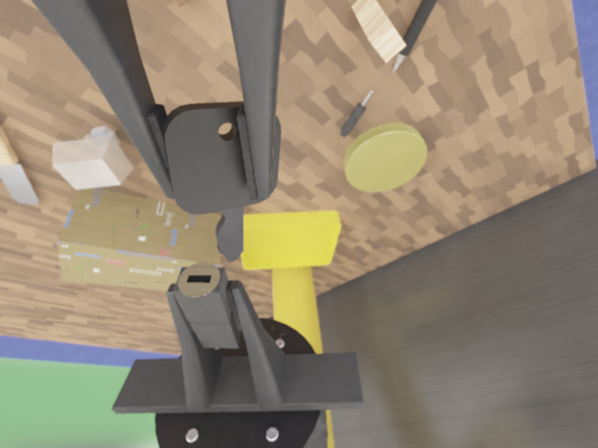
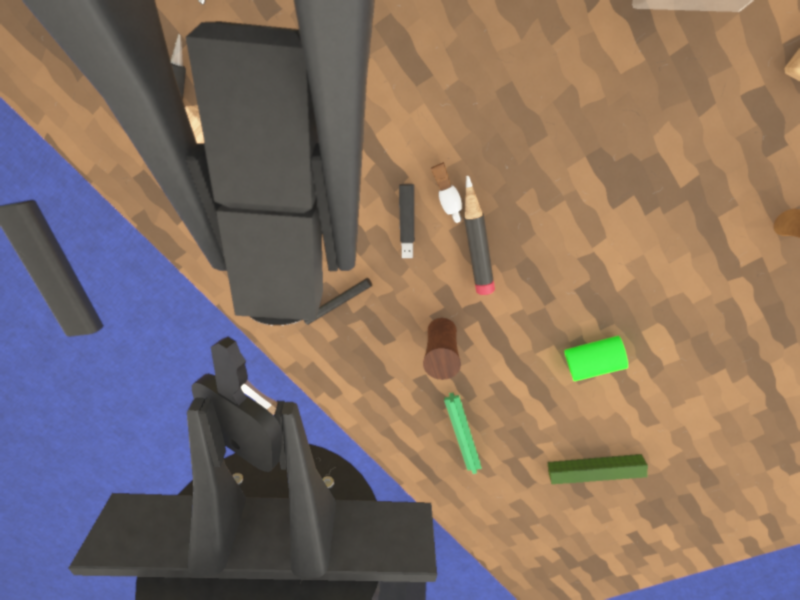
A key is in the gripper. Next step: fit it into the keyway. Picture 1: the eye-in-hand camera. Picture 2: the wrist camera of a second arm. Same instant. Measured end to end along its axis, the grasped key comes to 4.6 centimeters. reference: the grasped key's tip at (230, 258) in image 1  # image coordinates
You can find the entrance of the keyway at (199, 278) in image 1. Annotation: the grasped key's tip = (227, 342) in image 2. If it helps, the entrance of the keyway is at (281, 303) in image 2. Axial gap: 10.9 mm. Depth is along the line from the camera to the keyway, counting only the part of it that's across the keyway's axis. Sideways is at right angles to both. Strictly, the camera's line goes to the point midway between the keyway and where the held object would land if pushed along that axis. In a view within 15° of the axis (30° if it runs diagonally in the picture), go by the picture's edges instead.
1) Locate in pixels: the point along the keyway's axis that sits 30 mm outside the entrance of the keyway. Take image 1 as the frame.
(171, 213)
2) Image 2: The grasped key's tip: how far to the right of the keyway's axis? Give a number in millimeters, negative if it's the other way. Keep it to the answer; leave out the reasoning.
-11.3
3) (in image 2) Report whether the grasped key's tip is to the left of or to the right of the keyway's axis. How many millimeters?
Left, 11.3 mm
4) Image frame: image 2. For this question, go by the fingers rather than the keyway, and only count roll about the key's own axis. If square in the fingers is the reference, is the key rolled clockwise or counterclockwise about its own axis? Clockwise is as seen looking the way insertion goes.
Counterclockwise
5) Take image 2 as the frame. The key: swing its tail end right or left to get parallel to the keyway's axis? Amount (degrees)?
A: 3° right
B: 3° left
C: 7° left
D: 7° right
A
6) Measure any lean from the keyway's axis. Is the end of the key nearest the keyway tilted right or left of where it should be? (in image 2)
right
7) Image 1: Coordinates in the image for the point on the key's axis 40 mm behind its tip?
(225, 130)
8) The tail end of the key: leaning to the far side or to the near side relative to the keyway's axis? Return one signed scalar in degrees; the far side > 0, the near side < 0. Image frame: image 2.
9
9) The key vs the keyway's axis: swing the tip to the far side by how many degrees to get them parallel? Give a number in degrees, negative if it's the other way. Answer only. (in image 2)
9
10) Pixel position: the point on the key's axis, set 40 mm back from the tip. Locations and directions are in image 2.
(239, 438)
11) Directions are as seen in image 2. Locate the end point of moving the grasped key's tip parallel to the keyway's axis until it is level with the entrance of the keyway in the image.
(218, 299)
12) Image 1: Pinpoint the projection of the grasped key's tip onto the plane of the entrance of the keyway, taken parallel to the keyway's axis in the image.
(236, 278)
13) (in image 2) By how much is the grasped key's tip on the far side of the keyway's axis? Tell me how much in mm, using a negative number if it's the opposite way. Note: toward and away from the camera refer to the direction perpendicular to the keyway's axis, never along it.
4.3
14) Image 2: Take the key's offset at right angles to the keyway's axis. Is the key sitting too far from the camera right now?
Yes
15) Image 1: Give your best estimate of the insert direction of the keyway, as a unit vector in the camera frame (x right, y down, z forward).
[0.00, 0.69, 0.72]
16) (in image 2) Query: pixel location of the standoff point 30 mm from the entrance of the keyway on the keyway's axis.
(291, 407)
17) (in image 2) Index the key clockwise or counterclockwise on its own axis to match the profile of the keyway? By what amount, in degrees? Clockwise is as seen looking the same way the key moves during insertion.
Clockwise, 28°
